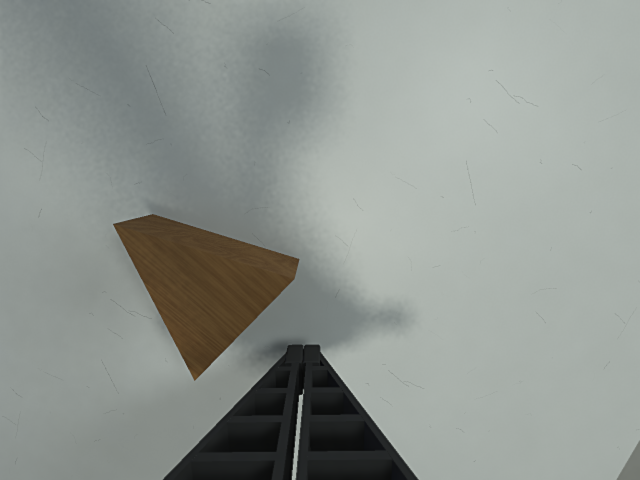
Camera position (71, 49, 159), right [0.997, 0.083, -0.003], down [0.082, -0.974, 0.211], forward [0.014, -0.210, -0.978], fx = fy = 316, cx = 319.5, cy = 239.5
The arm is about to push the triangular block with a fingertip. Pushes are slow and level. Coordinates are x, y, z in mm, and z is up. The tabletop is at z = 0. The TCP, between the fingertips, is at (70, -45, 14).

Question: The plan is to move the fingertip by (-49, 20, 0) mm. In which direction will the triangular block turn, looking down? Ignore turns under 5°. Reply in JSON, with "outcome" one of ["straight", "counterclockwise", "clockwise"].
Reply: {"outcome": "clockwise"}

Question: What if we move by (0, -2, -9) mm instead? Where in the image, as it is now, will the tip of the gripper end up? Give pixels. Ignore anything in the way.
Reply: (304, 353)
